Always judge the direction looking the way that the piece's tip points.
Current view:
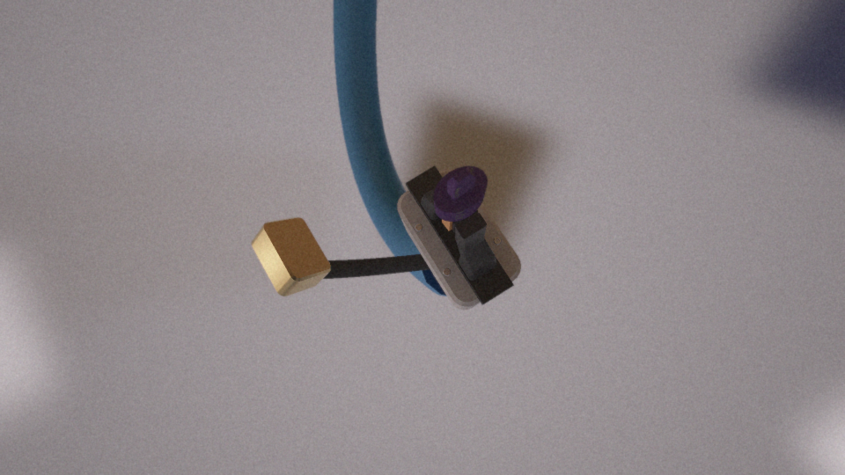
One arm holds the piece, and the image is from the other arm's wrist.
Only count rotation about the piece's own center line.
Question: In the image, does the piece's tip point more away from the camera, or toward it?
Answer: toward
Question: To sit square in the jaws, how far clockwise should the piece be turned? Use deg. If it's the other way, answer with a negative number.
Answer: -5
